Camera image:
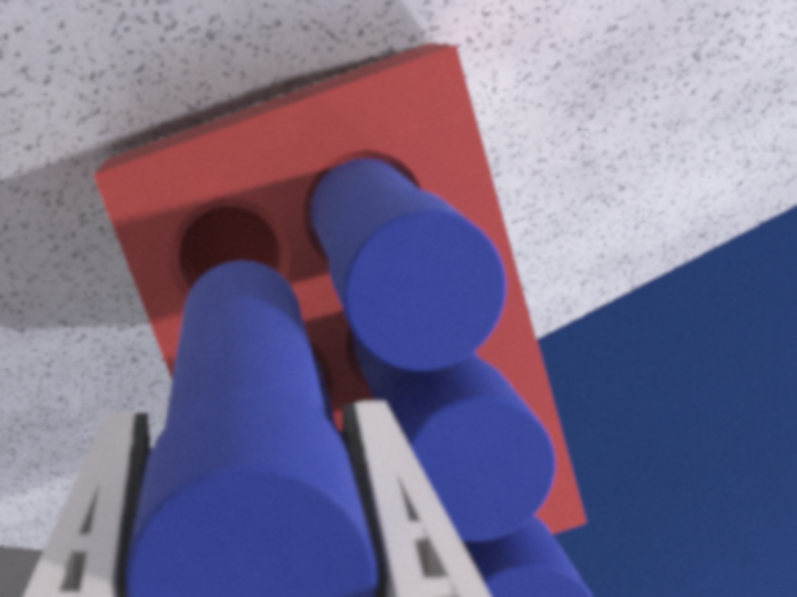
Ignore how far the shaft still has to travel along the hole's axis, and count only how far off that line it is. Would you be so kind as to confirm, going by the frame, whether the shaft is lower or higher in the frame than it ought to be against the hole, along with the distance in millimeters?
Lower, 3.6 mm
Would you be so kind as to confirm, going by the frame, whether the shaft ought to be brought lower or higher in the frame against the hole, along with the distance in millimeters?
Higher, 3.6 mm
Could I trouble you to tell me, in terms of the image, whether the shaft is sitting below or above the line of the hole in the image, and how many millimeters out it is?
Below, 3.6 mm
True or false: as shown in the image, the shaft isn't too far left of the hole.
True
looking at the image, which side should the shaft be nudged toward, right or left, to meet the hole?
left
